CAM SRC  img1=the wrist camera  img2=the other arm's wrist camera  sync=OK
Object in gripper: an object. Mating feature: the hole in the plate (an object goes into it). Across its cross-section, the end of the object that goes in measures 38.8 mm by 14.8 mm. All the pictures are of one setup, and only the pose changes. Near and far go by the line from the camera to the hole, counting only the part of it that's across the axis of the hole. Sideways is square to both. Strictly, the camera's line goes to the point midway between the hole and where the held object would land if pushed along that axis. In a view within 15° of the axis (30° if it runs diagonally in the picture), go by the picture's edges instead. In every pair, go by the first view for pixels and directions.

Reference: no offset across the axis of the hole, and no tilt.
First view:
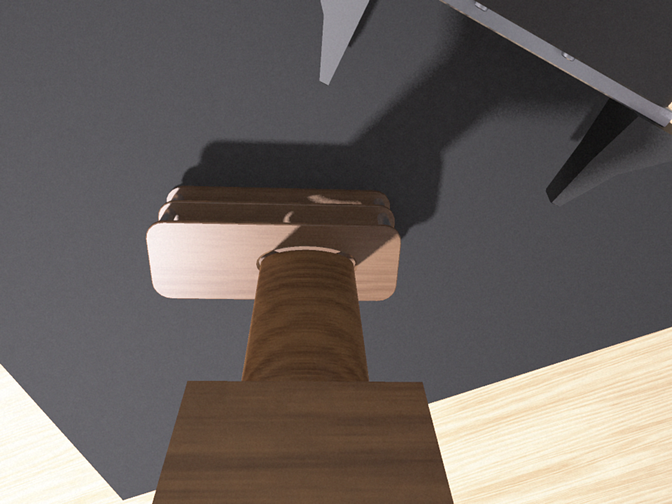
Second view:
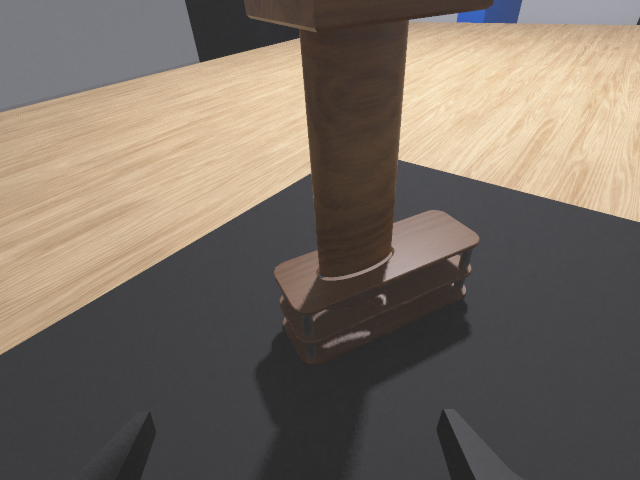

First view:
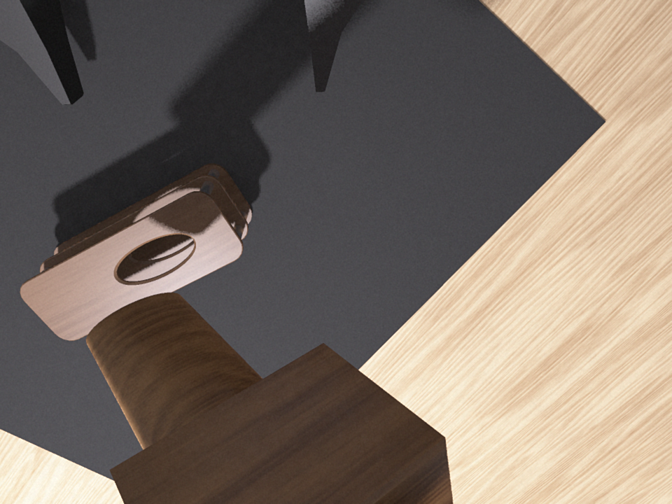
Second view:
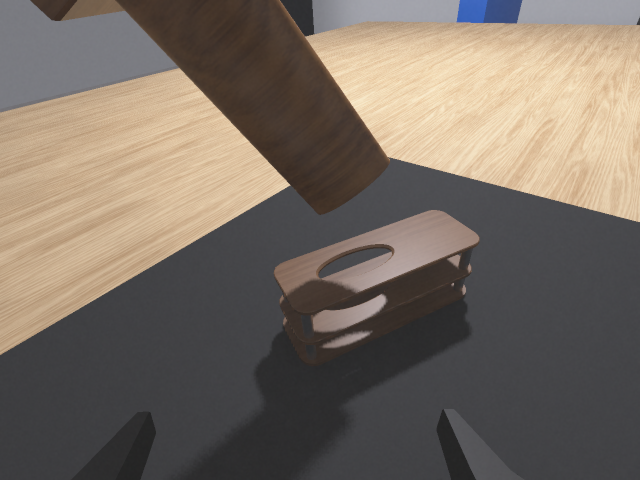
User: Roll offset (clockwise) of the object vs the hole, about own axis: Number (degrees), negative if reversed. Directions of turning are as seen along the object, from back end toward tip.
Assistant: 17
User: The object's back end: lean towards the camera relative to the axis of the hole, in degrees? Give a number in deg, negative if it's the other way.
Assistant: 23
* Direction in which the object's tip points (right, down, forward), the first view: [-0.57, -0.30, 0.76]
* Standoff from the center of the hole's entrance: 36.5 mm
